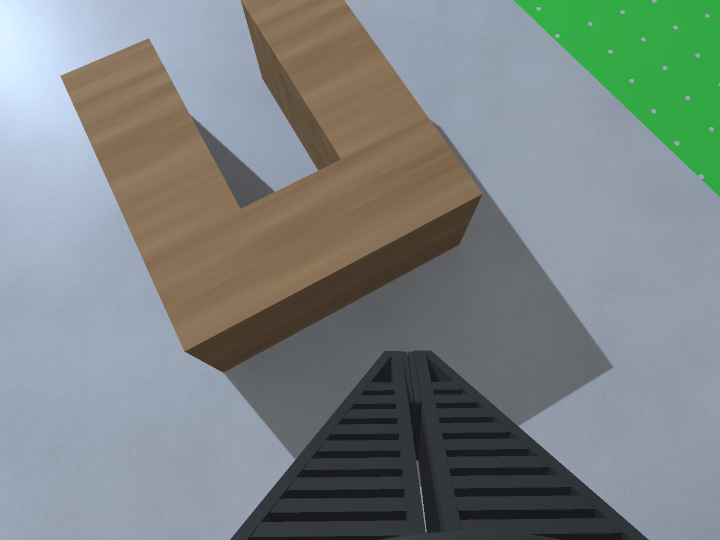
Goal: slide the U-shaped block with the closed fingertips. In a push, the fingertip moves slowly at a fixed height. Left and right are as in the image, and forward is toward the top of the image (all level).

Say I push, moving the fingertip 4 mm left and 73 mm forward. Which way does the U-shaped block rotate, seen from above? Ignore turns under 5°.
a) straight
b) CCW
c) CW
b

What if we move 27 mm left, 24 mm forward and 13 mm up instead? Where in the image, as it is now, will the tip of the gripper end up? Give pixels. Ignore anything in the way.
[287, 263]

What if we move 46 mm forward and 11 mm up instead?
[404, 181]
